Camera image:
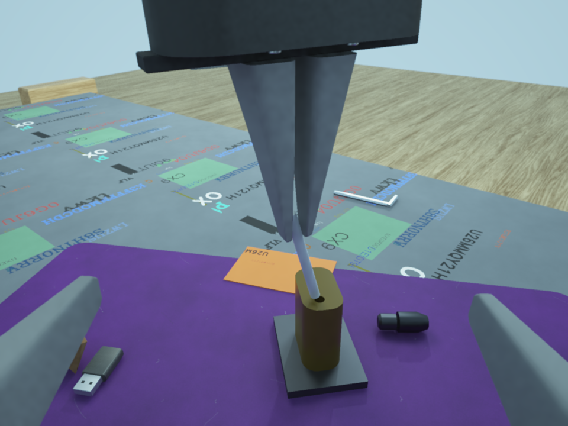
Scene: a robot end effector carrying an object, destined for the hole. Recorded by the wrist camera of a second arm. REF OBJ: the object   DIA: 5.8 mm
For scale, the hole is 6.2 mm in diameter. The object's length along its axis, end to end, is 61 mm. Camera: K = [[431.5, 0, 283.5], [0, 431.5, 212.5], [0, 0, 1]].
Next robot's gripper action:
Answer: Swing the object's top 13° to the right and 8° away from the viewer, pivoting on its leading end. Move the object 2.6 mm to the right. Then push it straight in.

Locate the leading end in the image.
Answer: (315, 295)

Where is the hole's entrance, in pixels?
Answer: (319, 299)

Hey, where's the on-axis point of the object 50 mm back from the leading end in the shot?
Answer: (295, 229)

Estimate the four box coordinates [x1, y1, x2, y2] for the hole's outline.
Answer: [314, 295, 324, 302]

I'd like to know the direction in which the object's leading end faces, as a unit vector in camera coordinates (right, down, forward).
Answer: [0.25, 0.80, 0.55]

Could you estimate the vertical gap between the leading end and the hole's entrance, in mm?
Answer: 2.7 mm

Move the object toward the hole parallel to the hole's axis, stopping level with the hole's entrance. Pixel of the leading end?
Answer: (315, 298)

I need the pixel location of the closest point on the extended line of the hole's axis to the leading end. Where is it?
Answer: (319, 295)
